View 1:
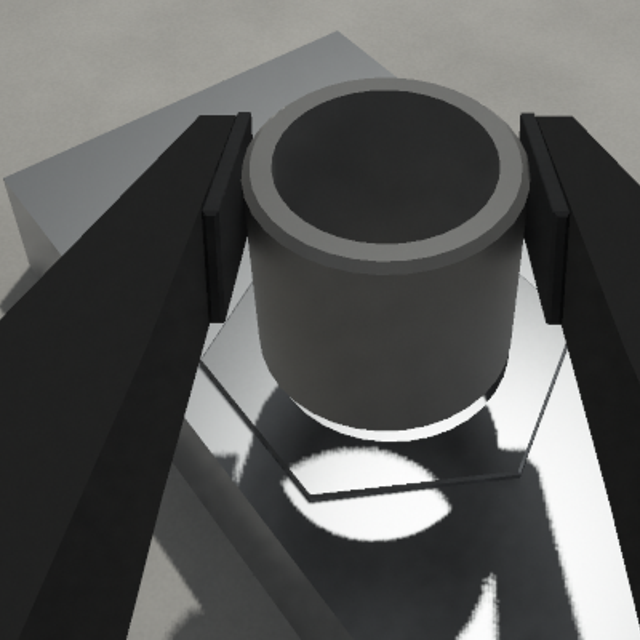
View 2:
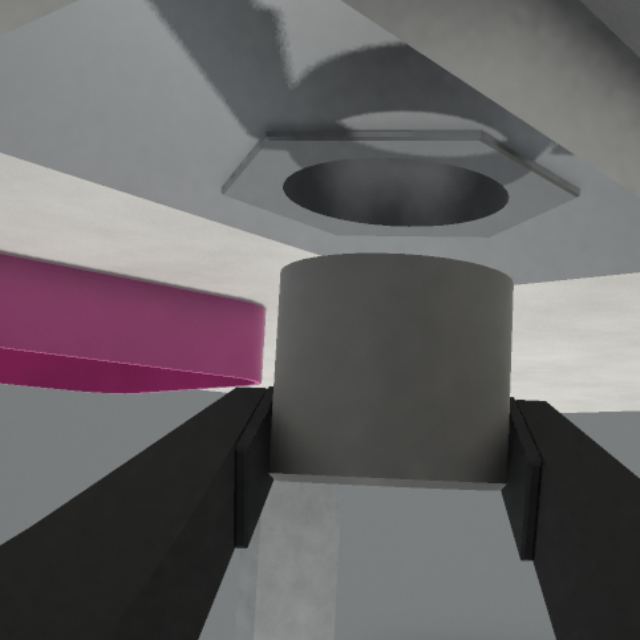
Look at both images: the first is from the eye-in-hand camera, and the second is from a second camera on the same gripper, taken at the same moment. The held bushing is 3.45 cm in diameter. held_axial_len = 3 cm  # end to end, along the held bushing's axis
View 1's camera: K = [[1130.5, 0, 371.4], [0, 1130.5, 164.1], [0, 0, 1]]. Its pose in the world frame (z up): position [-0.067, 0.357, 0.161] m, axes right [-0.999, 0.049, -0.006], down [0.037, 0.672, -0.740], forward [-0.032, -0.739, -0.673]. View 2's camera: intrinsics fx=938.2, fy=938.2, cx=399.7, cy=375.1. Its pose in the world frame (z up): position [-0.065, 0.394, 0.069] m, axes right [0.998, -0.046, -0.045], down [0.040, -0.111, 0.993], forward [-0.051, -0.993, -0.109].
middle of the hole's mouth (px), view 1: [390, 340]
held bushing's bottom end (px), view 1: [385, 324]
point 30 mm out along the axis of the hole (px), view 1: [391, 199]
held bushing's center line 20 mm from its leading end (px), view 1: [385, 221]
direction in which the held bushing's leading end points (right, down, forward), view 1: [0.01, 0.74, 0.67]
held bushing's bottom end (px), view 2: [396, 281]
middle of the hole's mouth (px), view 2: [395, 196]
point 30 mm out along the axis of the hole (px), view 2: [387, 381]
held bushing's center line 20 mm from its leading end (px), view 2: [390, 415]
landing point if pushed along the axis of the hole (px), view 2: [401, 176]
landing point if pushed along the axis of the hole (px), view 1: [385, 395]
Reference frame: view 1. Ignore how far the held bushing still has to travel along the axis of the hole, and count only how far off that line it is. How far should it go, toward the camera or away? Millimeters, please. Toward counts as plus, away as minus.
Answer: -10.3 mm
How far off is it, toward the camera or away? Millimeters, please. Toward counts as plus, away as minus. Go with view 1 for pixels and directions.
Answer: +10.3 mm
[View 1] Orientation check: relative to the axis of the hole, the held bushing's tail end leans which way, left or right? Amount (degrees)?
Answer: 0.0 degrees
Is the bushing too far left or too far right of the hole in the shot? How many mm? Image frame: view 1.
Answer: Left, 0.7 mm
